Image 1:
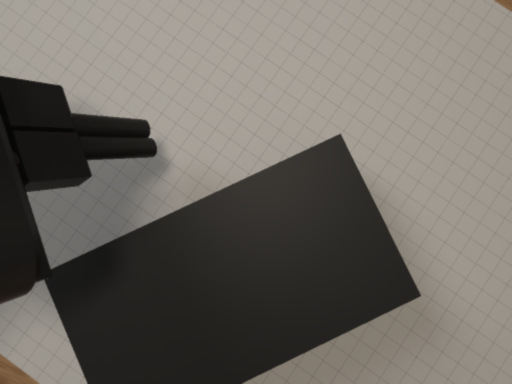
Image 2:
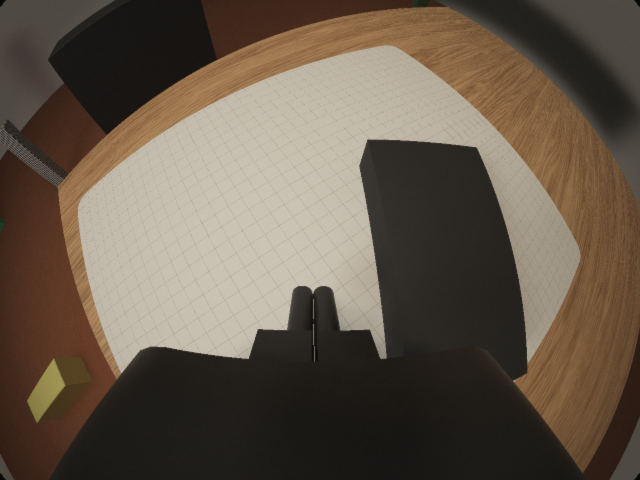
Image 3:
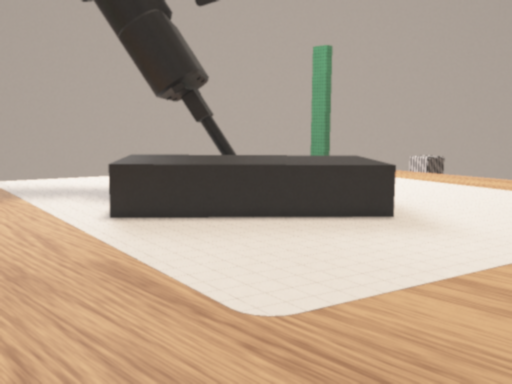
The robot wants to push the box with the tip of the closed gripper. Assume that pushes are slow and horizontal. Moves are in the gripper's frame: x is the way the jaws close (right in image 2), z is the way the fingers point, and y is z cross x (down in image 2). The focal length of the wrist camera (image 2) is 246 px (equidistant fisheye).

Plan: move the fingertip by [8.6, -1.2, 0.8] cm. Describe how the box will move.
It slides along with almost no turn.

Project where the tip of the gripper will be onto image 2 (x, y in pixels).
[444, 267]

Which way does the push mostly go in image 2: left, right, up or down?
right
